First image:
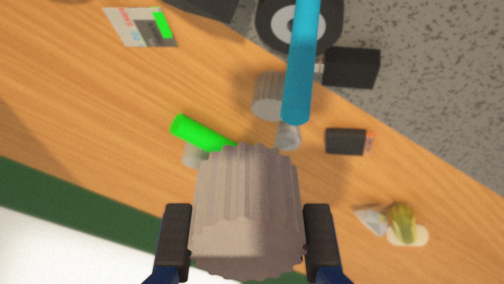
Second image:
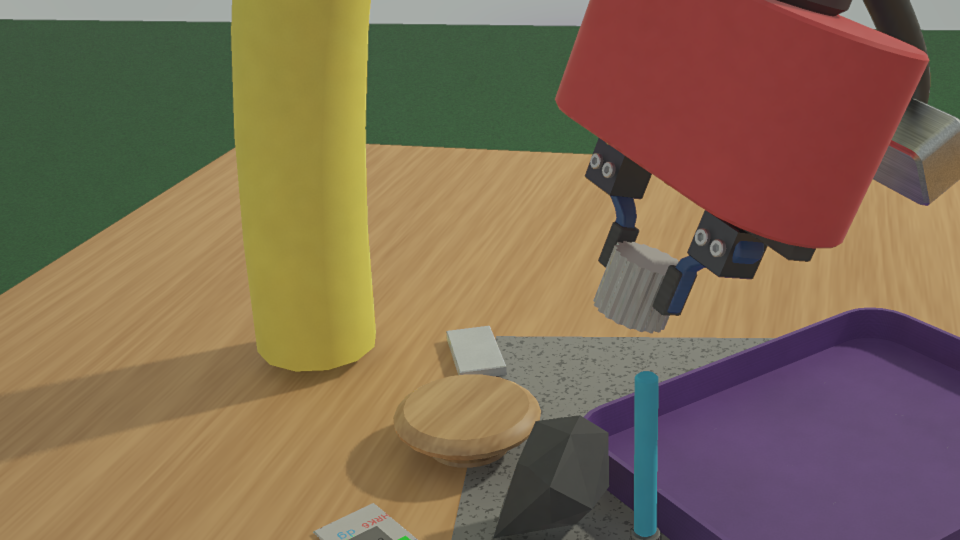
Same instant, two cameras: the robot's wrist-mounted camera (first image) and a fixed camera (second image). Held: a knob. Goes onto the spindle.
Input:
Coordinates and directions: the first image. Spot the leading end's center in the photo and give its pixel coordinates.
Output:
(247, 178)
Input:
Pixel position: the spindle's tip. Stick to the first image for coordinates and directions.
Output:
(294, 119)
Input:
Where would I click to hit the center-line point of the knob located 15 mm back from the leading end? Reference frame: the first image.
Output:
(247, 224)
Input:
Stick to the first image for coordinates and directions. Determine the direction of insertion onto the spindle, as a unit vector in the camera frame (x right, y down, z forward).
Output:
[0.15, -0.87, 0.47]
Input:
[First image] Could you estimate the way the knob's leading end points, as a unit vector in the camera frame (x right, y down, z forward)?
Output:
[-0.01, -0.68, 0.73]
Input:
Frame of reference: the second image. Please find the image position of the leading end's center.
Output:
(628, 313)
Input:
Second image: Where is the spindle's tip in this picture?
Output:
(646, 375)
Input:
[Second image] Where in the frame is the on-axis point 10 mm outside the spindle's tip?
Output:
(646, 351)
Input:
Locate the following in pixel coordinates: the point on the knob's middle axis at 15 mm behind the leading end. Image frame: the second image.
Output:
(643, 278)
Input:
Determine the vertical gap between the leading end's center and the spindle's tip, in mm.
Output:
20.9
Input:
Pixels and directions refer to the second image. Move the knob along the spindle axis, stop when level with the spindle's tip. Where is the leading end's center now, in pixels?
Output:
(628, 363)
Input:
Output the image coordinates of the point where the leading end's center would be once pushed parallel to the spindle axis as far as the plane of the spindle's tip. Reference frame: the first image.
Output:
(258, 115)
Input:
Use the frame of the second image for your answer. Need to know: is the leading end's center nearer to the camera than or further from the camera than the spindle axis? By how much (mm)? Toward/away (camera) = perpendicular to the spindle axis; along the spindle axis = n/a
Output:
8.7 mm further
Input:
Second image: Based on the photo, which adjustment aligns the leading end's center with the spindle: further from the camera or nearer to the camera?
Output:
nearer
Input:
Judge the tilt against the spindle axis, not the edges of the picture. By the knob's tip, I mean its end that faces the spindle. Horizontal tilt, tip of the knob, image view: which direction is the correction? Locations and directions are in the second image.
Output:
Right
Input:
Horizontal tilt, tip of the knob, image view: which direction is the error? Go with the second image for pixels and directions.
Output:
Left
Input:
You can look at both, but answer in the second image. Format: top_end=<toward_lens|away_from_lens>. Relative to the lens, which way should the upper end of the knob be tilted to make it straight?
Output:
top_end=toward_lens
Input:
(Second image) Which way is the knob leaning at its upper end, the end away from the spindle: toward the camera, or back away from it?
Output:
Back away from it
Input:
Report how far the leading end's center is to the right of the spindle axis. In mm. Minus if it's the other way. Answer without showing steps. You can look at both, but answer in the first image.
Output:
-10.9
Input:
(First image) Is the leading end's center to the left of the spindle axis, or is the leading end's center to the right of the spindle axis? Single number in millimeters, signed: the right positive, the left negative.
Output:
-10.9
